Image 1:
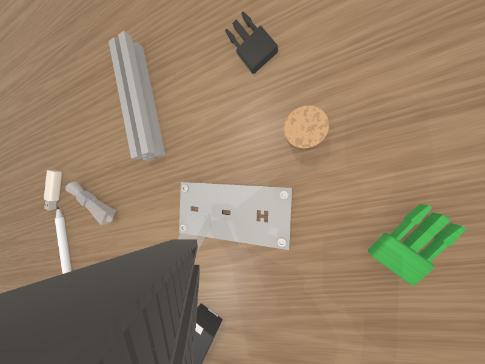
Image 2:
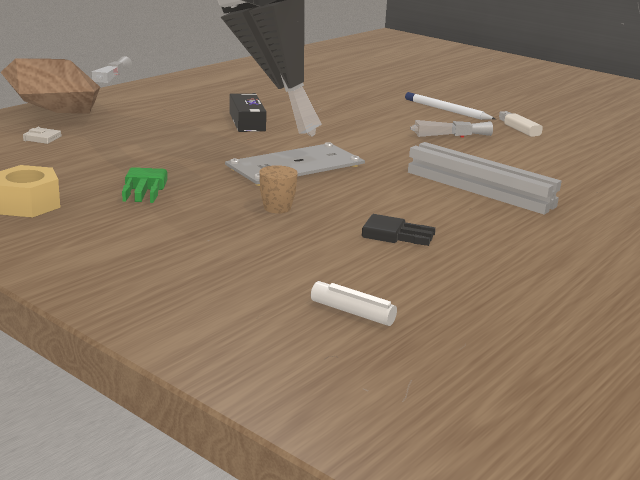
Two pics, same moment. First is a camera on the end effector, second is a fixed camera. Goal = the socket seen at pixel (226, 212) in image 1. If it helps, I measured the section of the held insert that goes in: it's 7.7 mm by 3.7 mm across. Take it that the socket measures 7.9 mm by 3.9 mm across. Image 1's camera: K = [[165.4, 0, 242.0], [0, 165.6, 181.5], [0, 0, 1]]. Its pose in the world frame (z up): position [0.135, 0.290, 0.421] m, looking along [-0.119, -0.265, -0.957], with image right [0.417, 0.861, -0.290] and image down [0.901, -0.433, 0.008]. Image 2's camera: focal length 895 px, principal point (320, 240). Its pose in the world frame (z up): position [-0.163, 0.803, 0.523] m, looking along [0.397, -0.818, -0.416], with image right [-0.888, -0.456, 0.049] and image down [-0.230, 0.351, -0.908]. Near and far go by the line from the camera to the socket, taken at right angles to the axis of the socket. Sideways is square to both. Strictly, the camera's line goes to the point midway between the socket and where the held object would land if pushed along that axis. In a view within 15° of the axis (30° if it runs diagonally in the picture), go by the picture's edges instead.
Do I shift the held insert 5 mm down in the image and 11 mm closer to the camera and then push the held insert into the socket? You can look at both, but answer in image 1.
No. Tilt the held insert's tail end 22° up in the image and 9° farther from the camera, pivoting on its leading end. Turn it 8° clockwise, as seen from its tail end. Then make that move, and push it straight in.

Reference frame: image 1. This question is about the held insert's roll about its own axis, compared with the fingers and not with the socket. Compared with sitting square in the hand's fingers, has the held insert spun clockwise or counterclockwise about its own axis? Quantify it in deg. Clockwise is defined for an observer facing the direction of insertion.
Hard to tell from this view: somewhere between 12° clockwise and 16° counterclockwise. A closer look or another angle would help.

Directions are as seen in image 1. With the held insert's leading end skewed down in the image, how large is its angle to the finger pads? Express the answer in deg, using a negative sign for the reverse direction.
0

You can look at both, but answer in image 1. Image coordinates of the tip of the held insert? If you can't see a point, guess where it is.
(201, 216)

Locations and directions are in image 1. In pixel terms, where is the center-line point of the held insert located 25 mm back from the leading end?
(192, 236)

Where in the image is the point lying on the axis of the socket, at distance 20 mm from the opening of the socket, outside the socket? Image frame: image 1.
(215, 217)

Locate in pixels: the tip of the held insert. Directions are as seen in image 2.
(312, 135)

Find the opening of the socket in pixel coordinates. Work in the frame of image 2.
(299, 160)

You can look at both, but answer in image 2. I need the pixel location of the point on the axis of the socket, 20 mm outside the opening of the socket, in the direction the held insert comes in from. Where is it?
(300, 135)

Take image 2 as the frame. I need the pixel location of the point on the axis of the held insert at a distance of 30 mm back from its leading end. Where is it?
(299, 99)

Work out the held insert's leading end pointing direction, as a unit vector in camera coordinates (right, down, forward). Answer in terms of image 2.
[0.35, 0.87, 0.34]

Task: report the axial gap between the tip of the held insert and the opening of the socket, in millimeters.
18 mm

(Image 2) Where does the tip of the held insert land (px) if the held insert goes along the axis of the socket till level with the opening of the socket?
(311, 157)

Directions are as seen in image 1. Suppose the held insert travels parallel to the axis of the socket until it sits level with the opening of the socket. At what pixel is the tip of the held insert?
(212, 211)

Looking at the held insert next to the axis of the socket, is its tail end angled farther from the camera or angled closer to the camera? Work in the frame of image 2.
farther

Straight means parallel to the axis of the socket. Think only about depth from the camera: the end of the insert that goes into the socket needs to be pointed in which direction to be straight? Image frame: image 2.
Away from the camera
